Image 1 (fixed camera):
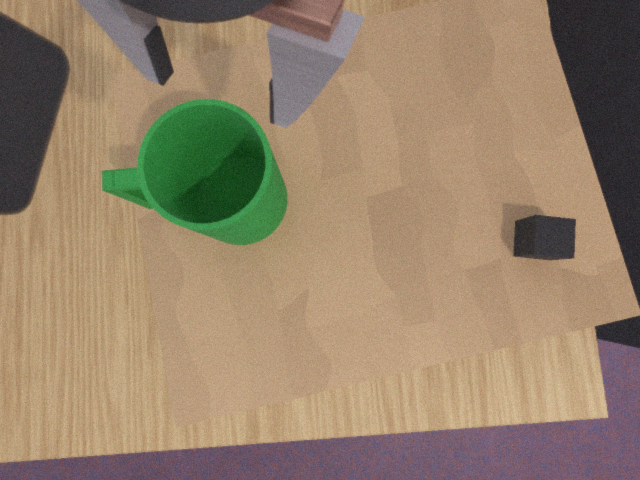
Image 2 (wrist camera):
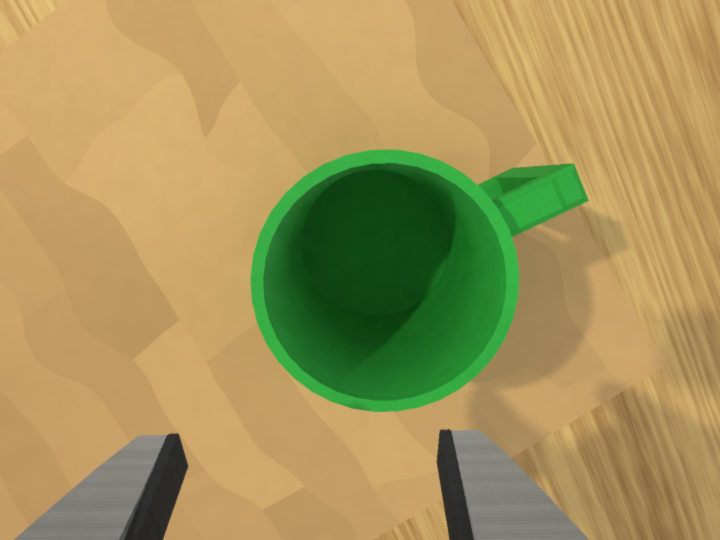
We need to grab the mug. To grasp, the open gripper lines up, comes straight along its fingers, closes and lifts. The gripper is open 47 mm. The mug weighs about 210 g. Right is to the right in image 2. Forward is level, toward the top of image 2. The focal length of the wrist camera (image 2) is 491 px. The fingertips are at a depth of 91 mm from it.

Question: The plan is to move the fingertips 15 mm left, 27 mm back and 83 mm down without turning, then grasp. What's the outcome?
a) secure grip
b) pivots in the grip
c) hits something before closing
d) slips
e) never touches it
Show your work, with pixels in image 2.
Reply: Open fingertips: (229, 393) and (359, 391)
Their height above the table: 58 mm
Way in: clear.
Between the pads: nothing. They close 7 mm to the side of it.
Answer: e
